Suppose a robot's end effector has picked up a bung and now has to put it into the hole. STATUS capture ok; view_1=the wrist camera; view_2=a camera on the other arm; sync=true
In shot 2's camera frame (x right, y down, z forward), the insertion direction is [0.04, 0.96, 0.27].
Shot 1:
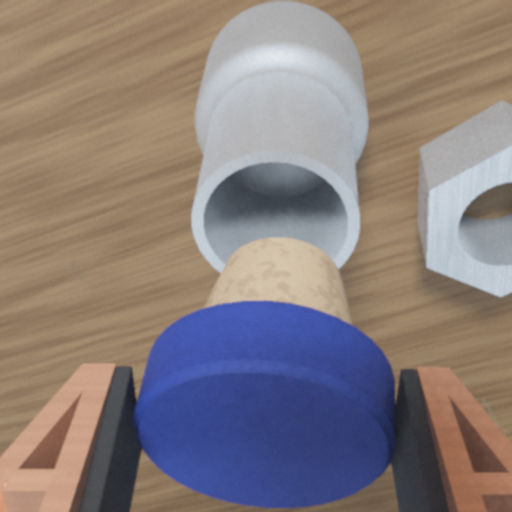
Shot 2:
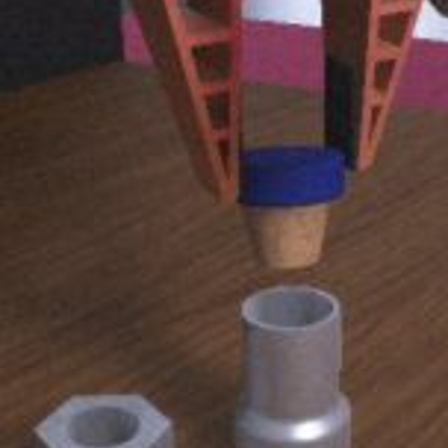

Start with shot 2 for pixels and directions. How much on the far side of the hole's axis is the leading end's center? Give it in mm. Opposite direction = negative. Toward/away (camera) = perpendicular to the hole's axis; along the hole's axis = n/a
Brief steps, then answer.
Shot 2: leading end at (287, 258), hole at (290, 307)
Shot 1: leading end at (282, 281), hole at (275, 226)
Let g be the gap along the axis, d the offset away from shot 2's camera, and s the offset to the right in shot 2
s ≈ -0.9 mm
In shot 2 it looks 14.3 mm out along the axis: 0.89 g + 0.45 d = 14.3
In shot 1 it looks 1.6 mm across the axis (right is positive): -0.46 d - 0.89 s = 1.6
Solving: g = 16.9 mm, d = -1.7 mm
Answer: -1.7

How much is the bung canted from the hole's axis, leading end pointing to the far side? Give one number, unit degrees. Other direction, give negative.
-8
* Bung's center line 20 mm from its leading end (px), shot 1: (270, 383)
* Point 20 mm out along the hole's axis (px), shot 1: (271, 299)
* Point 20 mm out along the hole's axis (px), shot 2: (289, 246)
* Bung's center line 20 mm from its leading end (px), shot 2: (284, 191)
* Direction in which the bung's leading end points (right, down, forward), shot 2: [0.04, 0.99, 0.14]
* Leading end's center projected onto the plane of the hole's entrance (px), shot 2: (287, 310)
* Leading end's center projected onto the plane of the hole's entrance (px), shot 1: (284, 221)

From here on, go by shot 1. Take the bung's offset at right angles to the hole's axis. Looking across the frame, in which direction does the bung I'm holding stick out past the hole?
To the right.

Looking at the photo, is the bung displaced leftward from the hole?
No
